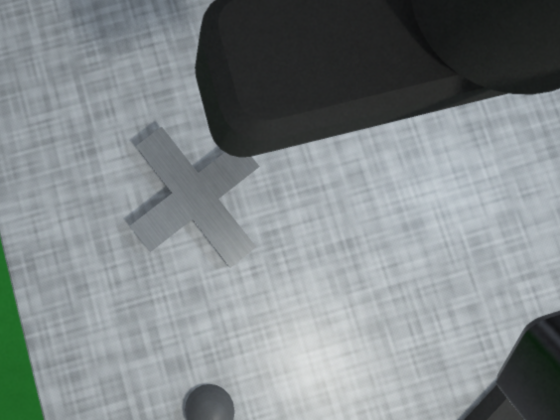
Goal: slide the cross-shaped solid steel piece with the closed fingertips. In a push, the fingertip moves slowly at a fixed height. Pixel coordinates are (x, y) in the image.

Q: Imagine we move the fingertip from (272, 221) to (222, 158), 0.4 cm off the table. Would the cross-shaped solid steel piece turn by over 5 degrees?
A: Yes
